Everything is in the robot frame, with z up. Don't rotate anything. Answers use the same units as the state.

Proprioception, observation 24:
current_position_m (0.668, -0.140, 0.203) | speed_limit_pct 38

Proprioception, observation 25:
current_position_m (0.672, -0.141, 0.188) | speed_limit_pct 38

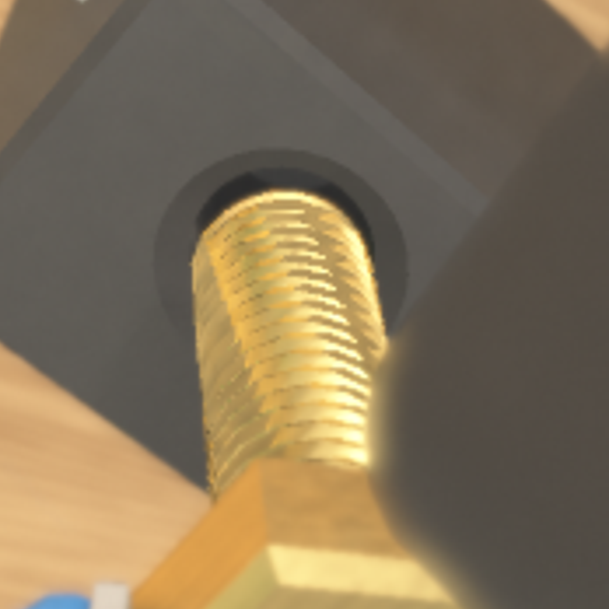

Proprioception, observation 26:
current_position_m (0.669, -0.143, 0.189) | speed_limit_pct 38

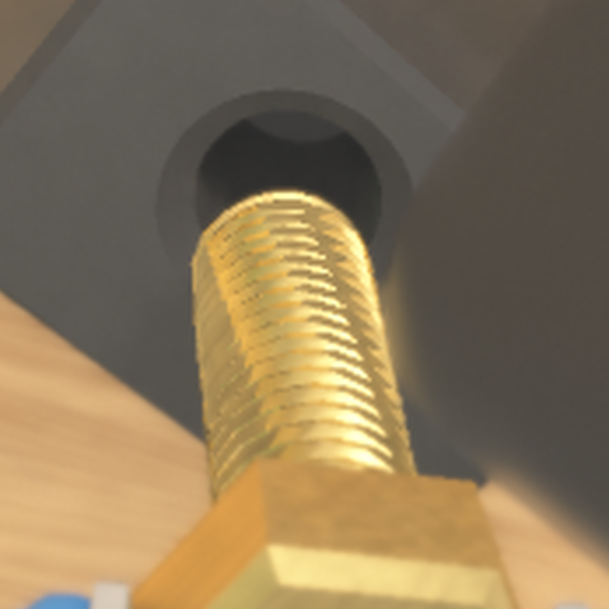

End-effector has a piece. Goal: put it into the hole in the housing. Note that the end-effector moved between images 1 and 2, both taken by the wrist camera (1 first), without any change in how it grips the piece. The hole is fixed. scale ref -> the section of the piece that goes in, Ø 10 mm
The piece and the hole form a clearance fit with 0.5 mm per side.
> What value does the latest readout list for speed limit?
38%
